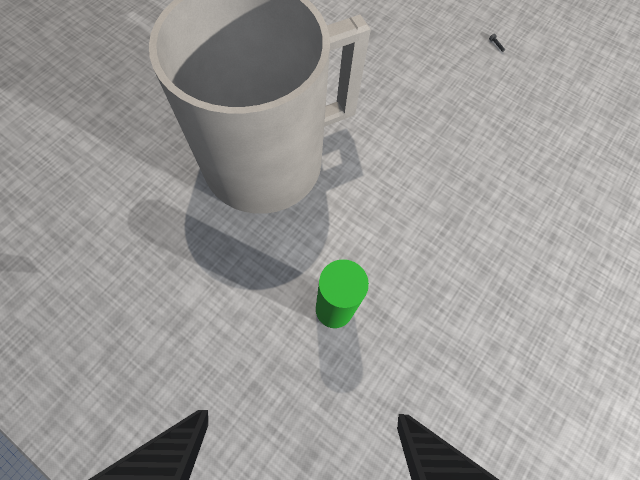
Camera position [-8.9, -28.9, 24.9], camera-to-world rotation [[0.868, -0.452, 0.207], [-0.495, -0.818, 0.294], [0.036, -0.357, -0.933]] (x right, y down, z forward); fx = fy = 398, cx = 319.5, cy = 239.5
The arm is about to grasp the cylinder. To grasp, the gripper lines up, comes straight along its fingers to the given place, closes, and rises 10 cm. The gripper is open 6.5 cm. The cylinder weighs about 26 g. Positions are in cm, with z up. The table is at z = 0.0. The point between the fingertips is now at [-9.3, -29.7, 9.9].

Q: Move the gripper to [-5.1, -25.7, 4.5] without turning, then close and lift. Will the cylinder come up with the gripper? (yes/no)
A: yes

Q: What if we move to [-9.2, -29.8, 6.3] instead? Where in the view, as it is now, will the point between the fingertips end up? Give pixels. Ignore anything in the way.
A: [307, 416]

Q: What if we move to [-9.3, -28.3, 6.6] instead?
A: [288, 383]

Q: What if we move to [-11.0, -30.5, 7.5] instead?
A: [276, 458]

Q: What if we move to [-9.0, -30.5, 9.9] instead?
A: [324, 438]

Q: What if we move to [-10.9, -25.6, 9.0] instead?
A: [215, 339]

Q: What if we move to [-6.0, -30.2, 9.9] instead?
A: [393, 383]

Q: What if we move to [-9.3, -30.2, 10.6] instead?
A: [312, 436]
